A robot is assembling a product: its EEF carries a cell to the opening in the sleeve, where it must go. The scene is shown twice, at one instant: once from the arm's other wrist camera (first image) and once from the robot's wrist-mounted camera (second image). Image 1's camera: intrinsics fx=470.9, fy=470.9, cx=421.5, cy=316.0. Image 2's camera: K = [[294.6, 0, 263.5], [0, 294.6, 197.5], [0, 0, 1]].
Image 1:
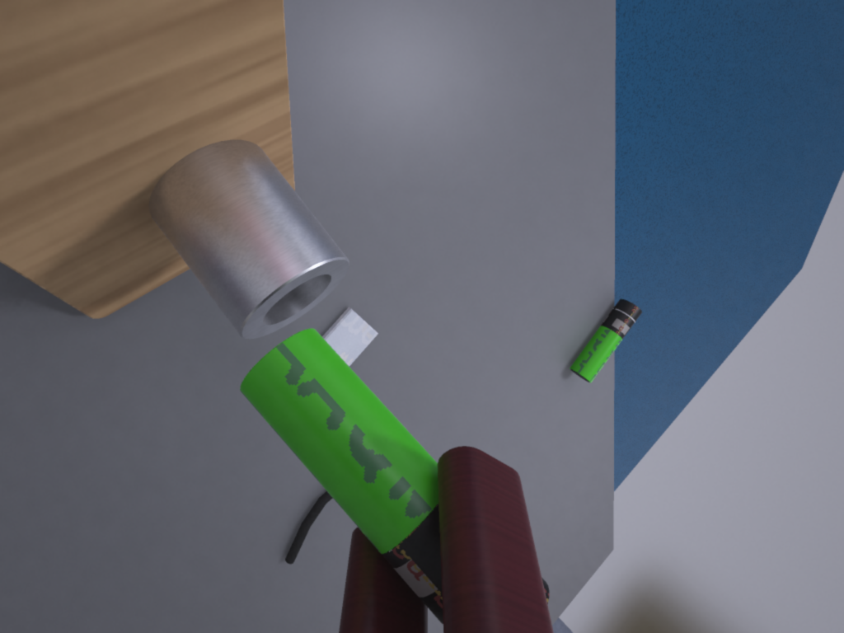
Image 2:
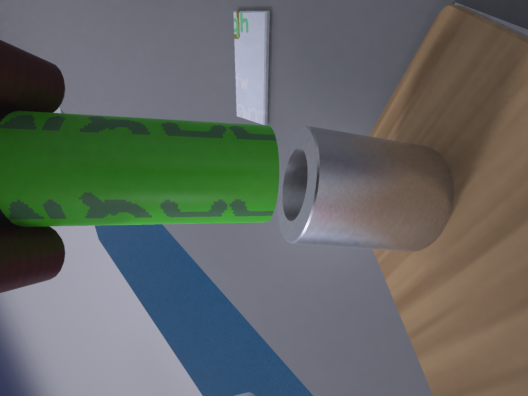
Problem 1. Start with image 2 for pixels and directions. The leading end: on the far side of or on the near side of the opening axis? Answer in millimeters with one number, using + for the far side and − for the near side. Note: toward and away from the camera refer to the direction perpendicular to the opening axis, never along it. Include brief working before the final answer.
Image 2: leading end at [267, 174], opening at [293, 184]
Image 1: leading end at [278, 359], opening at [298, 300]
Let g be the gap along the axis, d the offset away from image 2's camera, and s the offset downward in image 2
s ≈ -1.5 mm
In image 2 it looks 5.2 mm out along the axis: 0.95 g + 0.32 d = 5.2
In image 1 it looks -10.0 mm across the axis (right is positive): 0.51 d + 0.86 s = -10.0
Solving: g = 11.2 mm, d = -17.1 mm
=> -17.1
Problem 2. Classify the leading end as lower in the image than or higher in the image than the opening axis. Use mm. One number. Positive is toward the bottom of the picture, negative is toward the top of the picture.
-1.5
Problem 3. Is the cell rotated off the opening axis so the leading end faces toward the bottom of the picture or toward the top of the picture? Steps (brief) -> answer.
Leading end at [267, 174]
30 mm back along its center line: [94, 171]
If it were straight, that would be at [95, 152]
The difference has a component of 18.5 px toward the bottom of the picture
At about 5.94 px/mm, that's 18.5 / 5.94 = 3.1 mm
Its tail end leans asin(3.1 / 30) = 6° that way, so its leading end points toward the top of the picture
=> up
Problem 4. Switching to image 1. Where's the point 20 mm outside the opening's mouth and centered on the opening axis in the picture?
[350, 368]
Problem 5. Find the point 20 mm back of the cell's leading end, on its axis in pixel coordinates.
[346, 435]
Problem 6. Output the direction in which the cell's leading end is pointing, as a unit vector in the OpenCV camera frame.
[-0.69, -0.72, 0.13]
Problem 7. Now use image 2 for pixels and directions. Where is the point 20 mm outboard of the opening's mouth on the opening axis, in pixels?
[215, 175]
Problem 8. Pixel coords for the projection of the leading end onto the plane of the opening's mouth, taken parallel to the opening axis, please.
[321, 181]
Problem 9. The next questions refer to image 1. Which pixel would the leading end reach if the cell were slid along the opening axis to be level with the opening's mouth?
[245, 315]
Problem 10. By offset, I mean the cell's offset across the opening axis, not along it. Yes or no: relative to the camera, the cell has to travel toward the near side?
No
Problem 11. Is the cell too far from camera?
No
